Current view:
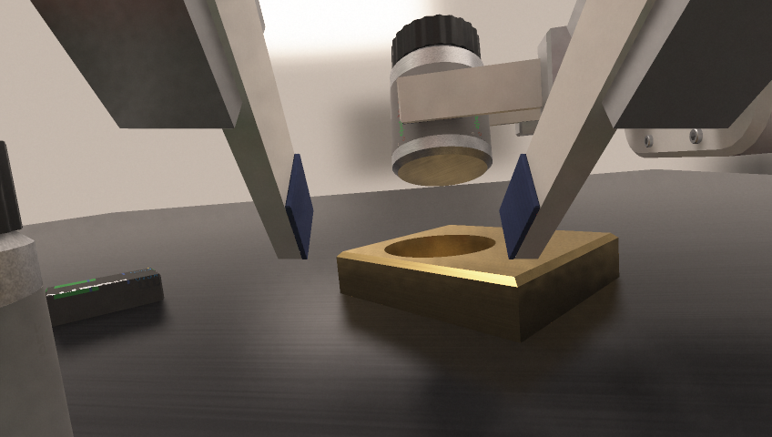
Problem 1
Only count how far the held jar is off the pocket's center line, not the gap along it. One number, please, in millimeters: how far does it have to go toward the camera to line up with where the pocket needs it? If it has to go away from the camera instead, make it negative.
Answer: +4.7 mm
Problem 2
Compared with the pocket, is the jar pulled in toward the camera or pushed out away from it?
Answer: Pushed out
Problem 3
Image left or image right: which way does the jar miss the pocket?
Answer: Image right
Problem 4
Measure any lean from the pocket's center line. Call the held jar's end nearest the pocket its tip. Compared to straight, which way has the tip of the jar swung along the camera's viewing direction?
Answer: Toward the camera
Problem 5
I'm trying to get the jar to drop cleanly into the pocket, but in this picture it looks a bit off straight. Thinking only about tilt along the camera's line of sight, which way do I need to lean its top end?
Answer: Toward the camera
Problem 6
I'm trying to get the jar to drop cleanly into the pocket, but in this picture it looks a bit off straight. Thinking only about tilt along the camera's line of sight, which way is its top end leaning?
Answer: Away from the camera
